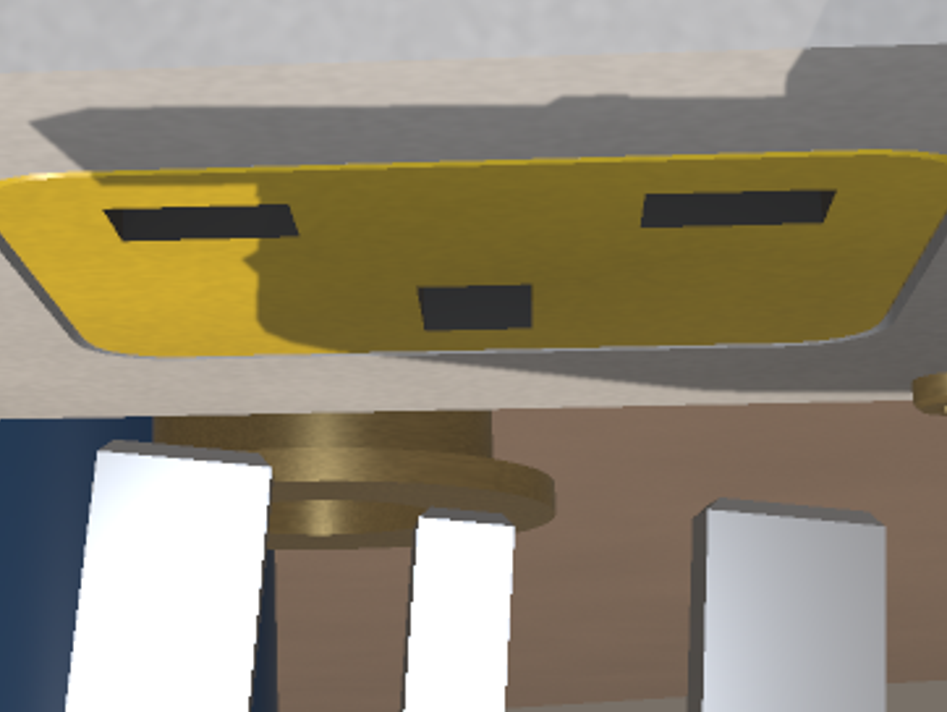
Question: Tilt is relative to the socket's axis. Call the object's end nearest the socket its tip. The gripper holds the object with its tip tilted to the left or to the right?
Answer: The tip is tilted to the right.
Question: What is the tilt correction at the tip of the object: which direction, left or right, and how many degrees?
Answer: Left, 6°
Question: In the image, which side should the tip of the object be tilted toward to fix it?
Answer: Left
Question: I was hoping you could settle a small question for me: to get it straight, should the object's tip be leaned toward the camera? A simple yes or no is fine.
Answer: No
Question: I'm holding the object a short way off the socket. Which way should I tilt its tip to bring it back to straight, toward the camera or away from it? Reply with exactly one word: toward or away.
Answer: away
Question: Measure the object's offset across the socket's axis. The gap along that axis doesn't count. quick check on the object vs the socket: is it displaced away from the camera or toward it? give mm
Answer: toward the camera, 7 mm
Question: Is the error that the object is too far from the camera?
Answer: No
